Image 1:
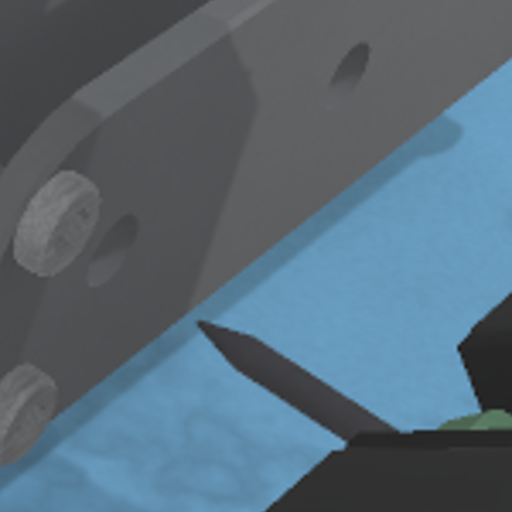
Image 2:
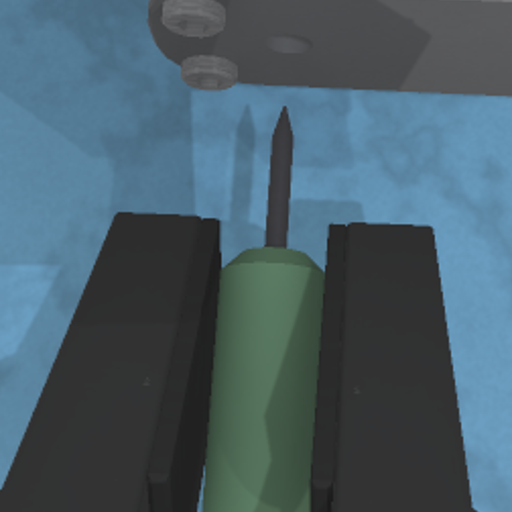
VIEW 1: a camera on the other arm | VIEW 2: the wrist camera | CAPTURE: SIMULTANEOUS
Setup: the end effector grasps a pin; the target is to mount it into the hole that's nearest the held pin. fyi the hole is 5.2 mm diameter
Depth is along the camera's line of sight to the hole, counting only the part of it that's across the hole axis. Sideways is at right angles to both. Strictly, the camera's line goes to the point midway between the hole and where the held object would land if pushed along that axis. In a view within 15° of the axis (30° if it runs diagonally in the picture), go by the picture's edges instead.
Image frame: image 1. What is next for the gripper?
It's lined up and straight, so guide it straight in.
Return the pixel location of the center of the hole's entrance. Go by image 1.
(113, 250)
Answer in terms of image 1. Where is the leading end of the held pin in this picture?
(197, 322)
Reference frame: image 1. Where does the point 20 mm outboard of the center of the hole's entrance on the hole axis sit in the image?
(389, 427)
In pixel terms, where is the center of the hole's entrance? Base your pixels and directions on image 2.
(289, 43)
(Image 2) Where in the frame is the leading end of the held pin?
(284, 106)
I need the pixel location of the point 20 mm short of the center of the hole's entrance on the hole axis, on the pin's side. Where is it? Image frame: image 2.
(277, 225)
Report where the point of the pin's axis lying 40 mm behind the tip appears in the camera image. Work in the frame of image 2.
(259, 499)
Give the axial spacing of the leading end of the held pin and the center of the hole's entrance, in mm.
6.7 mm
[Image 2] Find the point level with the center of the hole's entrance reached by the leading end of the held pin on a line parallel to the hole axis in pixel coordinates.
(288, 48)
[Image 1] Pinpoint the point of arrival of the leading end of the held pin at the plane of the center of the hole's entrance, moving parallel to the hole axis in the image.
(108, 264)
